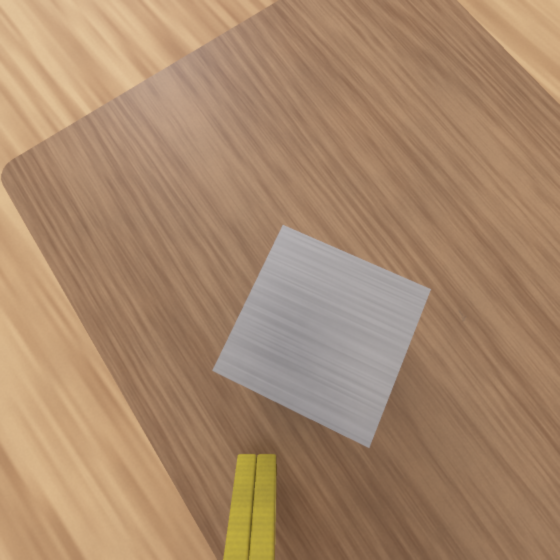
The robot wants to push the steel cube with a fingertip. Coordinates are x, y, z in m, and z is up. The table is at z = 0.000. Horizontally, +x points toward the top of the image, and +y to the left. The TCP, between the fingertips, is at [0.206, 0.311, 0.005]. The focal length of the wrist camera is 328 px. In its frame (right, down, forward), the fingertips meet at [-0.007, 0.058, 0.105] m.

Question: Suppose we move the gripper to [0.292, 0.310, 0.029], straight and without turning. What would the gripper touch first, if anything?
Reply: The steel cube
